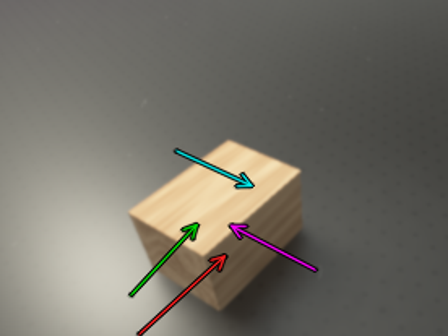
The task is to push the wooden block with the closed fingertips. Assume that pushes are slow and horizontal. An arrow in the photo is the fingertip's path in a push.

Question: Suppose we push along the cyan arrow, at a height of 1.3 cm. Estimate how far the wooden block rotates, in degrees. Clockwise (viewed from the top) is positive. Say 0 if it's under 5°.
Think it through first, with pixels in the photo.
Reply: The push goes from [176, 151] to [251, 185].
In the photo, it goes mostly right.
The center of mass is at [224, 220]. Projected to the push's height, it's at [225, 227].
The push's line passes above the center of mass.
Pushing right, above the center of mass, turns it clockwise.
Answer: 26
